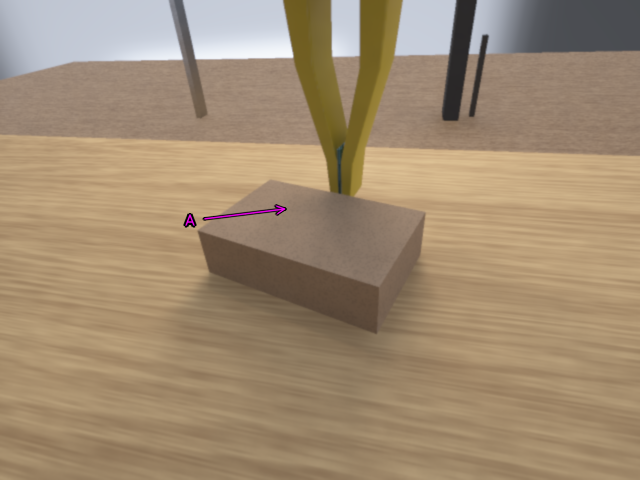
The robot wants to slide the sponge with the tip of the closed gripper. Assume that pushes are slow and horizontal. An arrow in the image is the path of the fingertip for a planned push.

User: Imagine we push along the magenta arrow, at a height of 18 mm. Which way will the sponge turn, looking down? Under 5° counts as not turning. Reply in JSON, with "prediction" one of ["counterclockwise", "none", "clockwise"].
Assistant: {"prediction": "clockwise"}
